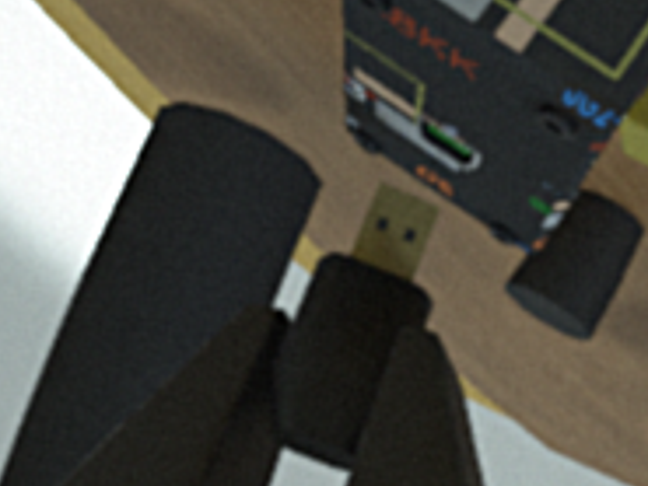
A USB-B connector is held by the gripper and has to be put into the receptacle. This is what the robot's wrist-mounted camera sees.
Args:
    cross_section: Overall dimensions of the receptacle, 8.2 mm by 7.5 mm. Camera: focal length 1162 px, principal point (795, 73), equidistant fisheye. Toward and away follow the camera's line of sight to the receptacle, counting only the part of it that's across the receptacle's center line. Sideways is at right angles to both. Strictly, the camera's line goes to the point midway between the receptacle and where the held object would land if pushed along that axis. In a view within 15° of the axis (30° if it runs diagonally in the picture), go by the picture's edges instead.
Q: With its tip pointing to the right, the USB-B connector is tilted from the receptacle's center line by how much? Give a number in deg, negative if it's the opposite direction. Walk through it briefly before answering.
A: Tip at (404, 208)
30 mm back along its center line: (325, 417)
If it were straight, that would be at (269, 408)
The difference has a component of 49.4 px to the right
At about 8.8 px/mm, that's 49.4 / 8.8 = 5.6 mm
Its rear end leans asin(5.6 / 30) = 11° that way, so its tip points to the left
Answer: -11
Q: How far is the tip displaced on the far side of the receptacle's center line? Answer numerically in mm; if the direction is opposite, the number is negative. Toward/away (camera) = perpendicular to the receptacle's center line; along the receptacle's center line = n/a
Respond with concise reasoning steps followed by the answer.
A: Tip at (404, 208), receptacle at (446, 145)
Gap along the axis ≈ 10.8 mm
Pushed straight in, it lands at (452, 140)
Its miss has a component of 6.8 px nearer to the camera
Scale that way ≈ 2.27 px/mm
Offset = 6.8 / 2.27 = 3.0 mm
Answer: -3.0
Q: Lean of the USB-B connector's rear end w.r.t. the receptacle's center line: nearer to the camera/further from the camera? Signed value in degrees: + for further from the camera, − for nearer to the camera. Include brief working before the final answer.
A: If it were straight, the USB-B connector would be seen about 77° from end-on
It's seen about 56° from end-on
Its rear end leans 77 - 56 = 21° nearer to the camera, so its tip points further from the camera
Answer: -21
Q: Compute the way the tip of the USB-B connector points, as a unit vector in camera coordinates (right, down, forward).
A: [0.10, -0.70, 0.71]
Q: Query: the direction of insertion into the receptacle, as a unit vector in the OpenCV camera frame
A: [0.44, -0.75, 0.49]
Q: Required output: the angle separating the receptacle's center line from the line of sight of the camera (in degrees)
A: 73°
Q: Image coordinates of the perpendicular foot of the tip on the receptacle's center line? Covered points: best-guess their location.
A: (399, 211)
